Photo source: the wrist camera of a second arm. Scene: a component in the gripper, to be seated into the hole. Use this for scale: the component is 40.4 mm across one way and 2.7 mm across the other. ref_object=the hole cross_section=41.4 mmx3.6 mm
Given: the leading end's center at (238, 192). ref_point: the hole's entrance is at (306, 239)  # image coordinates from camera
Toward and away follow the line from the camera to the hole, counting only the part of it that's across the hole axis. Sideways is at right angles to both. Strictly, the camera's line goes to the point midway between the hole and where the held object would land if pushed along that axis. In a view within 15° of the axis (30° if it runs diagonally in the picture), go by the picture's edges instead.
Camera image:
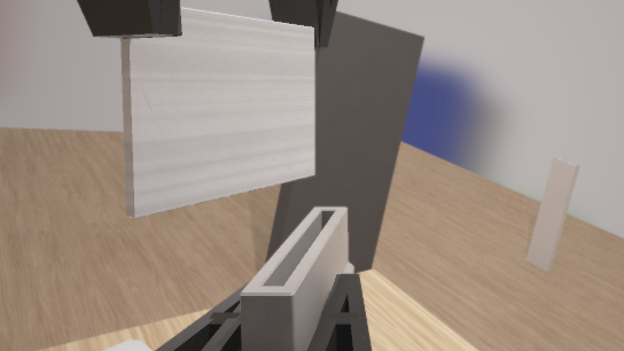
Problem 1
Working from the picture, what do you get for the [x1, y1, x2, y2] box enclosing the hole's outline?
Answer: [261, 209, 335, 285]
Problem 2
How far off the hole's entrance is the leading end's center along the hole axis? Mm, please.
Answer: 12.2 mm
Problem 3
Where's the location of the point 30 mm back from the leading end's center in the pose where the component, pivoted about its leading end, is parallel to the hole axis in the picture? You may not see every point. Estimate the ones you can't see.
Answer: (232, 44)
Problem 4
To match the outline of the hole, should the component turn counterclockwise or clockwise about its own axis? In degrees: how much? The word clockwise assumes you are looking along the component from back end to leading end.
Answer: Counterclockwise, 30.0°
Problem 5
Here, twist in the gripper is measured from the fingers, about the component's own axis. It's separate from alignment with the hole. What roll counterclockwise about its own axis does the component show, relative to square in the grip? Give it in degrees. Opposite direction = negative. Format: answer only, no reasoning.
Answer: -14.1
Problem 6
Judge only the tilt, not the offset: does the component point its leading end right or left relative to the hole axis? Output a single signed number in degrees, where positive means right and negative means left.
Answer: -1.2
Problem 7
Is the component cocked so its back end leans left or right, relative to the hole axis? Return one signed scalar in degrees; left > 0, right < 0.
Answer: -1.2
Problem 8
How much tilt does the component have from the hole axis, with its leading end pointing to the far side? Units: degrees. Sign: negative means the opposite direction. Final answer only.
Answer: -1.2
